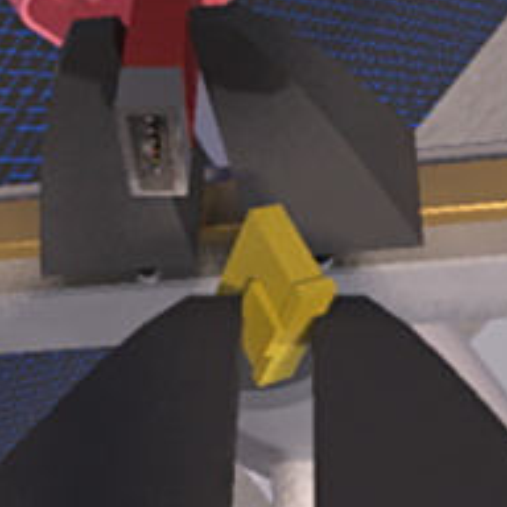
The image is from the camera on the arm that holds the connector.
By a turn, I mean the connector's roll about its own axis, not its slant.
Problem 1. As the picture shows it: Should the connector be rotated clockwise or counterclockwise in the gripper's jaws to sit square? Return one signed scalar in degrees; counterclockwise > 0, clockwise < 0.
+20

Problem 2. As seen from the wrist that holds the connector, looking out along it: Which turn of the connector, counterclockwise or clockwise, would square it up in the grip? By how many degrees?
Counterclockwise, 20 degrees

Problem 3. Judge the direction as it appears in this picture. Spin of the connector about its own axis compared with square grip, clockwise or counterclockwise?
Clockwise

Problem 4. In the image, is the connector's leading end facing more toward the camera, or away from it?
Away
